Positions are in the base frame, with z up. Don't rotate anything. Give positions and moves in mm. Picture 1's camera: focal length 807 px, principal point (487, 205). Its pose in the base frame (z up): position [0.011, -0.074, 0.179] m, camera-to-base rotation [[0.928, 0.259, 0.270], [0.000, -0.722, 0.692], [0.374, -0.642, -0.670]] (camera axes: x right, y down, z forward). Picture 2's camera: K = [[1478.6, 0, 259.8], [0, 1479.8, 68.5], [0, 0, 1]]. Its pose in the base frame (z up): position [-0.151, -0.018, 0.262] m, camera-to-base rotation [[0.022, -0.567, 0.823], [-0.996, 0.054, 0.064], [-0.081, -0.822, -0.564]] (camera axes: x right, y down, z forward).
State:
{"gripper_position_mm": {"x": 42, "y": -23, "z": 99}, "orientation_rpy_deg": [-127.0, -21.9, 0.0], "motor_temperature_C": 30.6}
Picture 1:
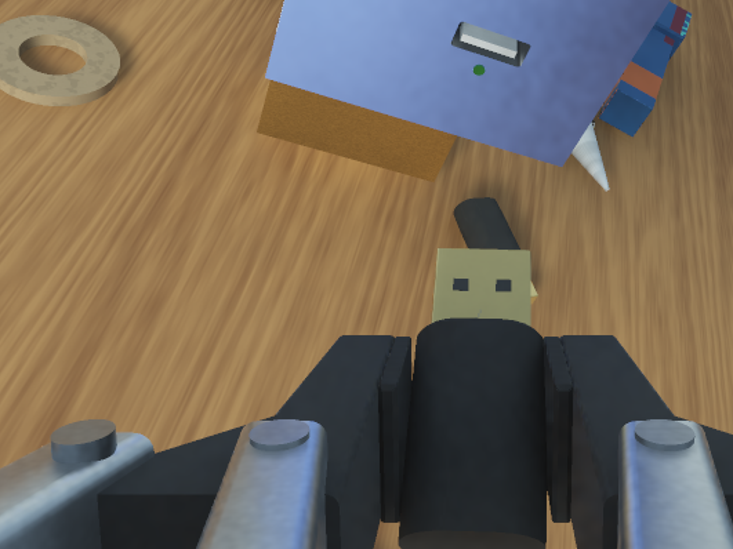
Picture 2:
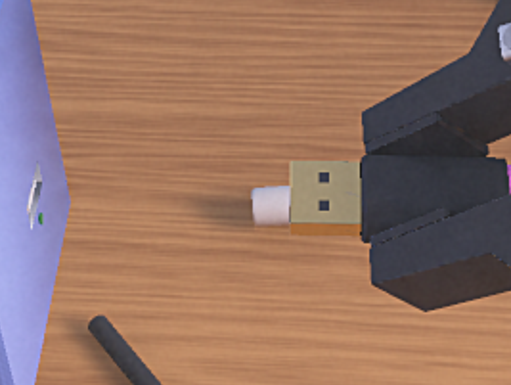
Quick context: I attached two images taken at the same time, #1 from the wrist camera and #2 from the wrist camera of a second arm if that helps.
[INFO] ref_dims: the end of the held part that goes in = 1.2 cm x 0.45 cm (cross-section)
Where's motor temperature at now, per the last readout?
30.6 C
